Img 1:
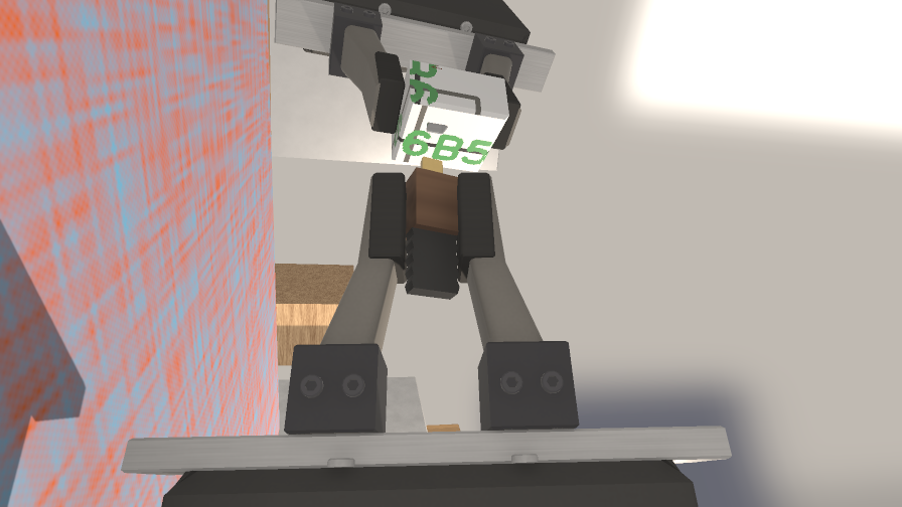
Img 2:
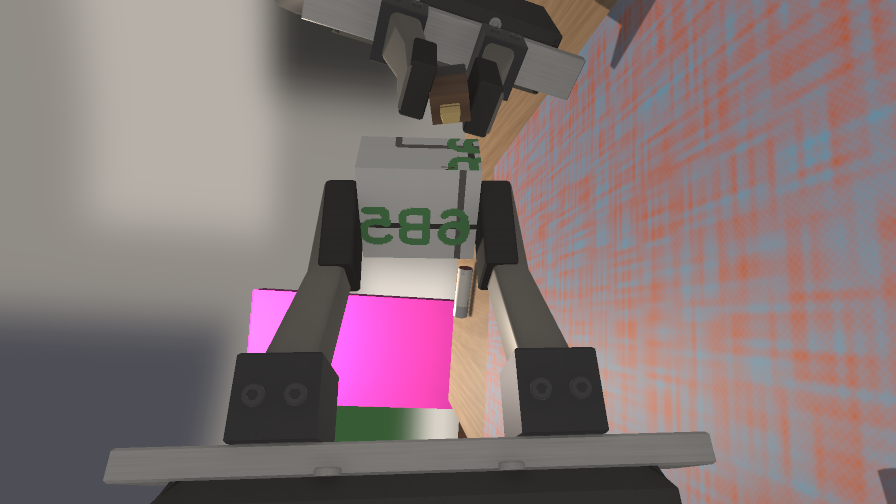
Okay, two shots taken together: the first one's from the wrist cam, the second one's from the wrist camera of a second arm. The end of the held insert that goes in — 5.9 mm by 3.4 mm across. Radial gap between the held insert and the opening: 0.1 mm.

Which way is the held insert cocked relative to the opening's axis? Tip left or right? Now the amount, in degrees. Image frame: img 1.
right, 1°
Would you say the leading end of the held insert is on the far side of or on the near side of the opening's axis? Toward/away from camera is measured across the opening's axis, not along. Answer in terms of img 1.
near side
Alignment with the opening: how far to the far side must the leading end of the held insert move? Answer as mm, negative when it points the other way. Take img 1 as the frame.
6.6
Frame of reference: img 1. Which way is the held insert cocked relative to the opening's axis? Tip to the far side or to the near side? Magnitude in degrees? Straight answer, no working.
near side, 2°
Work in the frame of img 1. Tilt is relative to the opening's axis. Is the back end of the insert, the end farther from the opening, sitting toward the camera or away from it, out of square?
Away from it
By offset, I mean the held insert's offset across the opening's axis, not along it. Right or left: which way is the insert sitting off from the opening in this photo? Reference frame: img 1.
left
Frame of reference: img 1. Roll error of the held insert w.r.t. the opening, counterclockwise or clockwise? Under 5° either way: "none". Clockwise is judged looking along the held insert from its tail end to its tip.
clockwise
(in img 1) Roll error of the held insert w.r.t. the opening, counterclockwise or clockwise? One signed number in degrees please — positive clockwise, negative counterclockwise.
8
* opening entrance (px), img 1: (435, 128)
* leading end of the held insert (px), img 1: (430, 161)
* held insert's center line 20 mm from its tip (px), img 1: (431, 226)
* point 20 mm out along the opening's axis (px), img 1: (438, 183)
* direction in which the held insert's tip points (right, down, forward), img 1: [-0.03, -0.90, 0.44]
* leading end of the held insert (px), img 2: (450, 118)
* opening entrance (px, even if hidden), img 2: (438, 167)
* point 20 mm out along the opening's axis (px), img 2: (437, 131)
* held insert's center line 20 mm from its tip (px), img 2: (449, 91)
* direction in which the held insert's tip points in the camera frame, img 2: [0.02, 0.63, -0.77]
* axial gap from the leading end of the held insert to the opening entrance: 17.6 mm
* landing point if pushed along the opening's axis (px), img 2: (452, 149)
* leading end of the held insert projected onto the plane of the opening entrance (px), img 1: (429, 113)
